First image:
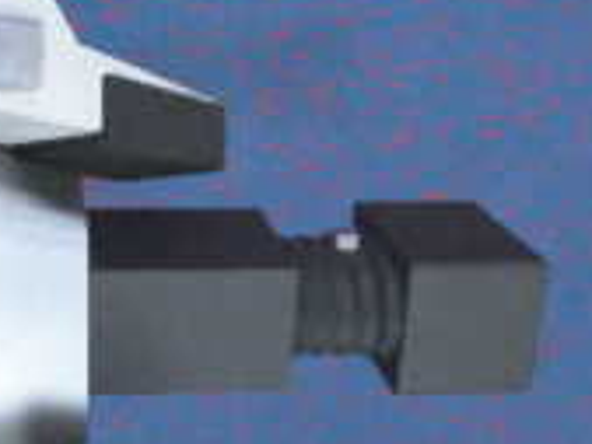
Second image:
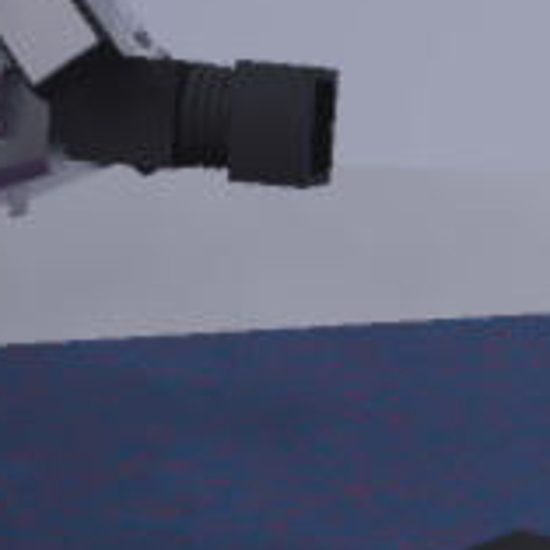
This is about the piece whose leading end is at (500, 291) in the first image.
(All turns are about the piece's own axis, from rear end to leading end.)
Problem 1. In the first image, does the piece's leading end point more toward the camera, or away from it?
away

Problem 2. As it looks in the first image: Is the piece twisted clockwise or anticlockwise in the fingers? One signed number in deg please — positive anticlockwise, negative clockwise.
-23
